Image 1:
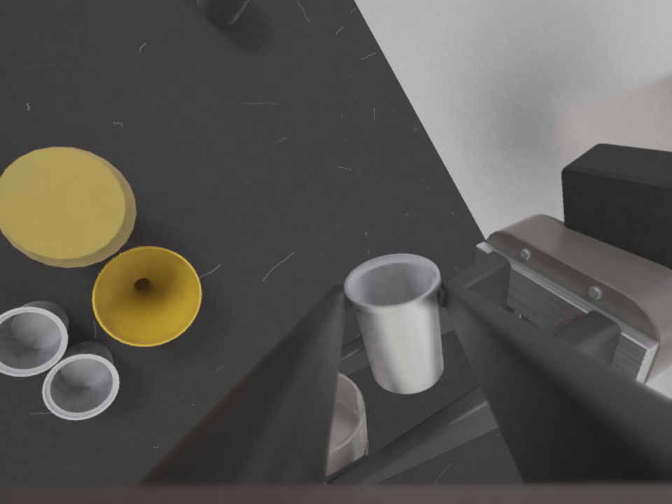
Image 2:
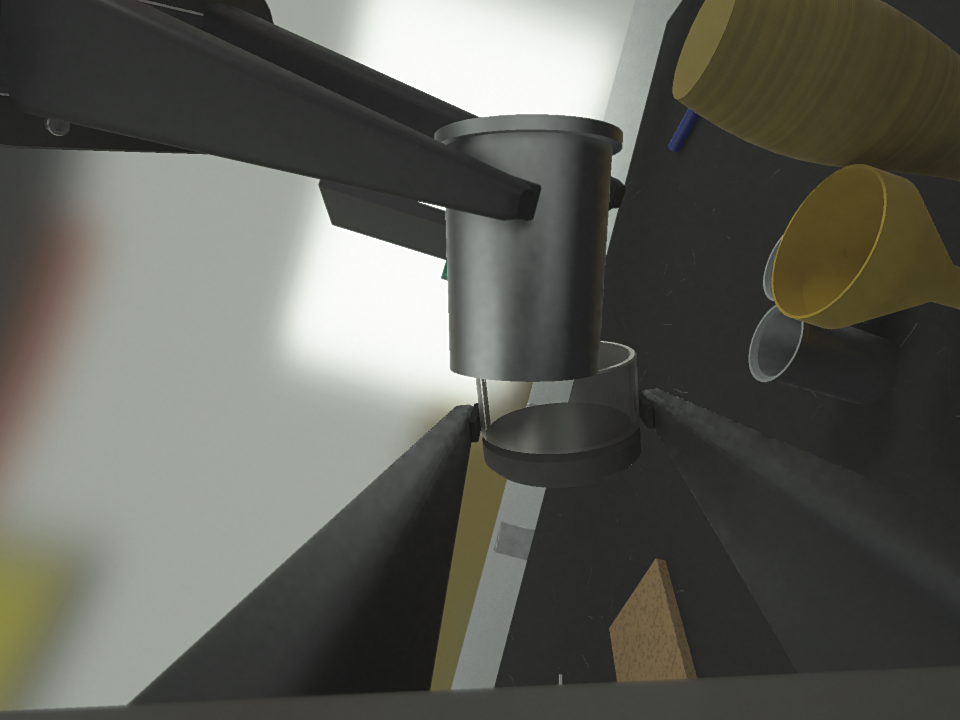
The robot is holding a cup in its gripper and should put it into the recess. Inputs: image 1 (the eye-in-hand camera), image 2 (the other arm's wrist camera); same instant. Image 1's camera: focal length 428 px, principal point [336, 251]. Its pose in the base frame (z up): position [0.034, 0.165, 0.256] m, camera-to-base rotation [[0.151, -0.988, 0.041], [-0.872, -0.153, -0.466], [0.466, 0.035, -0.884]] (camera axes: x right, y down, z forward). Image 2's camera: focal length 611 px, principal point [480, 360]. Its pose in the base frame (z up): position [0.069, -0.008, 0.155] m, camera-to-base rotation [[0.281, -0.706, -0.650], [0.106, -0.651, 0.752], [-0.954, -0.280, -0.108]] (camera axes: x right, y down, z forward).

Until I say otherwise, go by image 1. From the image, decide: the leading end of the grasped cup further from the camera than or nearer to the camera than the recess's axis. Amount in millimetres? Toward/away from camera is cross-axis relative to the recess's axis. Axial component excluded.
further, 9 mm
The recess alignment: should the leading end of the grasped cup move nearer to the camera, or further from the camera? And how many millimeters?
nearer, 9 mm
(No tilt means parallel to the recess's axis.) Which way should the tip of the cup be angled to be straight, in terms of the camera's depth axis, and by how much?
Away from the camera, 3.2°
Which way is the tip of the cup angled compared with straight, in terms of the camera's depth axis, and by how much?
Toward the camera, 3.2°
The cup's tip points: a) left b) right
b
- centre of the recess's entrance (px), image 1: [312, 408]
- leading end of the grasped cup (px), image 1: [407, 366]
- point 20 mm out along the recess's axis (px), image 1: [304, 366]
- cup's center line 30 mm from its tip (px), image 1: [394, 296]
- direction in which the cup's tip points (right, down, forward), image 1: [0.21, 0.86, 0.47]
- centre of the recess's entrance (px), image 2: [554, 357]
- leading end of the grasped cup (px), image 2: [523, 368]
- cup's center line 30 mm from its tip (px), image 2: [526, 182]
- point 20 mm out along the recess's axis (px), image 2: [547, 266]
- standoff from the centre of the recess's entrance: 7 mm
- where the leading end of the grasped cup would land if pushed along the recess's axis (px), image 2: [526, 406]
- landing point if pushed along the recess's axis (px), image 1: [407, 379]
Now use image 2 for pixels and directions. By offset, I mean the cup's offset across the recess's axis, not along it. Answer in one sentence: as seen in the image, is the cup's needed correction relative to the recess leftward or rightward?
Its needed correction is rightward.
